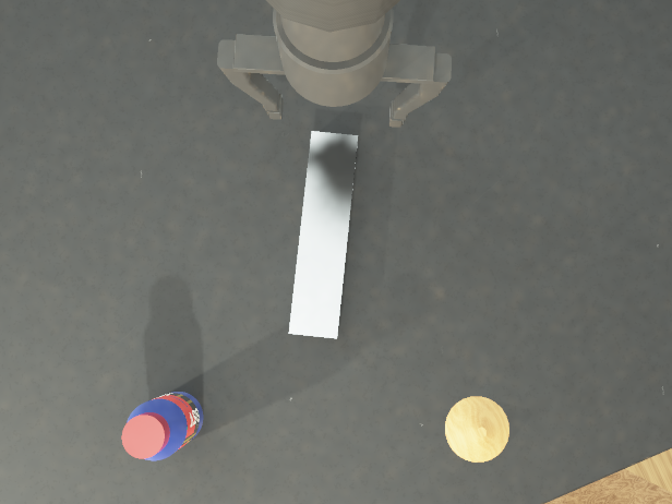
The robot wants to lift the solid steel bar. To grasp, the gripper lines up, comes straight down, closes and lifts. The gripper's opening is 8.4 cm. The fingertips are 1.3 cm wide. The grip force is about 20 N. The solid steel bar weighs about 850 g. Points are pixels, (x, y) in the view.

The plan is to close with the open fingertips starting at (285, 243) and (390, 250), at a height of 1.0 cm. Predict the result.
It's held firmly, and lifts cleanly.
